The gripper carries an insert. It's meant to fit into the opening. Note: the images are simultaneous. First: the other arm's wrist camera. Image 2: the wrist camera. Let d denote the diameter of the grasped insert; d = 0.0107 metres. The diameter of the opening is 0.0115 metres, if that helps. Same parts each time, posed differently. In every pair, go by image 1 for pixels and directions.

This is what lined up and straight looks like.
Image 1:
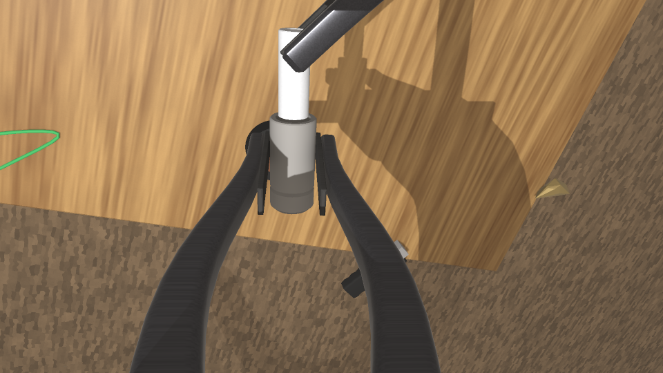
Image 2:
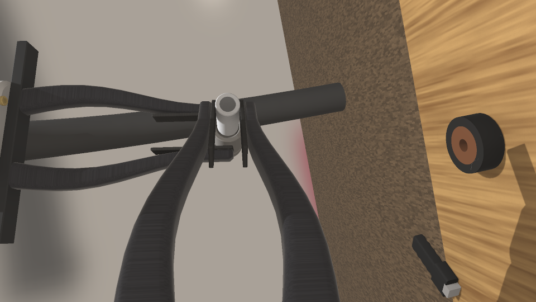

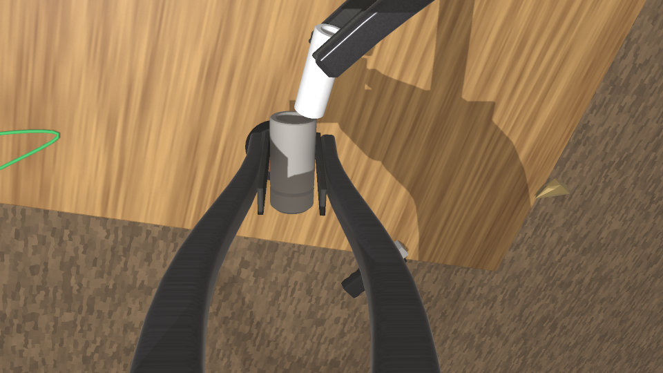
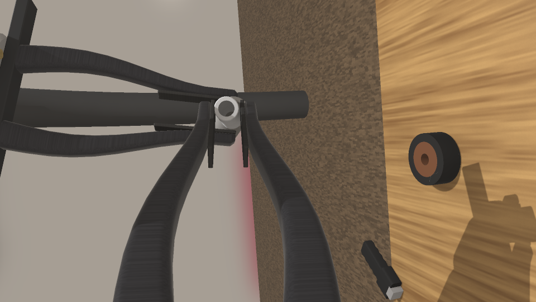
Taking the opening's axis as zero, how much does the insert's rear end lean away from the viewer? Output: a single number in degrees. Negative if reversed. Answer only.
-14
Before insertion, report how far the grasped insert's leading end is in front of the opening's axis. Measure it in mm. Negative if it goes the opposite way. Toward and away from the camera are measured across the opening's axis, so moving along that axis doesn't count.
2
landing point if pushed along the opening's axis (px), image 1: (309, 119)

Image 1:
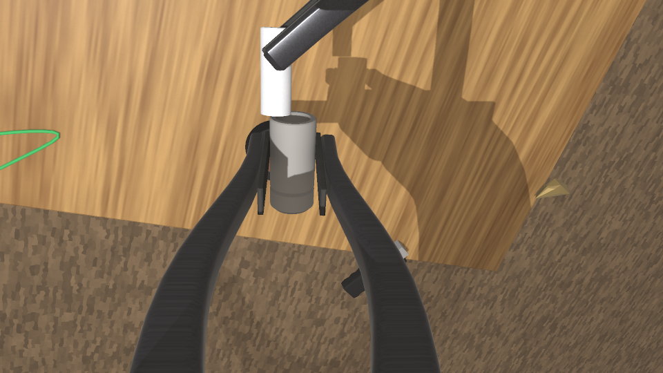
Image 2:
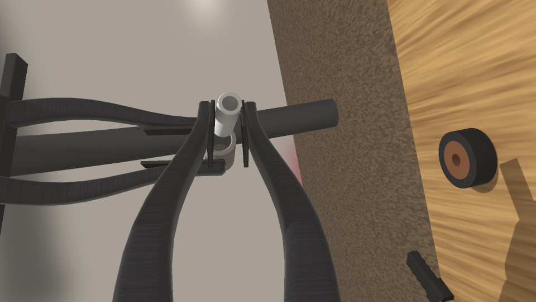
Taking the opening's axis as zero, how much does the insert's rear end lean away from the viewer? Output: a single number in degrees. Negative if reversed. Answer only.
6
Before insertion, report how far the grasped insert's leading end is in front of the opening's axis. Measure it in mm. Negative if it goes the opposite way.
-2
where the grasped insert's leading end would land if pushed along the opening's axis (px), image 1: (275, 115)
